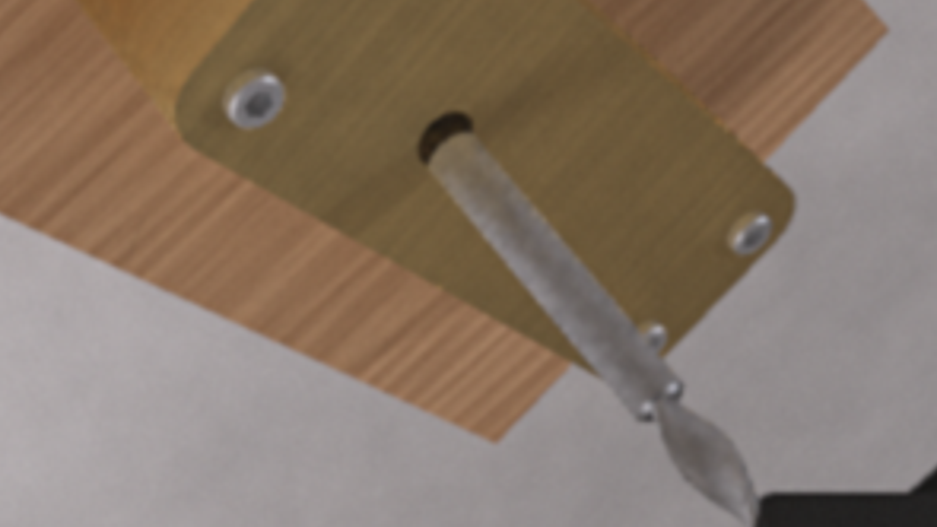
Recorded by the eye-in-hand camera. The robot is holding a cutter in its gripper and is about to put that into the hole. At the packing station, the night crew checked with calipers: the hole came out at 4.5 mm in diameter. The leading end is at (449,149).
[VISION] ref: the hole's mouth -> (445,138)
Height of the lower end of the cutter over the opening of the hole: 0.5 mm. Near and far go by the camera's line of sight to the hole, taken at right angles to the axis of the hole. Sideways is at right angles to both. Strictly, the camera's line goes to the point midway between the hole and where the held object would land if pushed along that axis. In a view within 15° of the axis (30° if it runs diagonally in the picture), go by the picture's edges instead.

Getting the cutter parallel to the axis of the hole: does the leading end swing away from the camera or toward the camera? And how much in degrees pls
Away, 12.4°

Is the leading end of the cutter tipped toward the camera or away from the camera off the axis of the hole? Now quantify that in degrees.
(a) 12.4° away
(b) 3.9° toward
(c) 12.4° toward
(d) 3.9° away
c
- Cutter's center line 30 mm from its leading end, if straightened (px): (676,405)
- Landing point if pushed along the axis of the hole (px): (445,145)
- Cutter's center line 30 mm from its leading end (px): (691,439)
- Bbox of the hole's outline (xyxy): [420, 113, 470, 162]

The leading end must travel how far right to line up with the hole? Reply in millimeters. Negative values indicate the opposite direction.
0

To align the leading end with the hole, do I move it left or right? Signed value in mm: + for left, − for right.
0
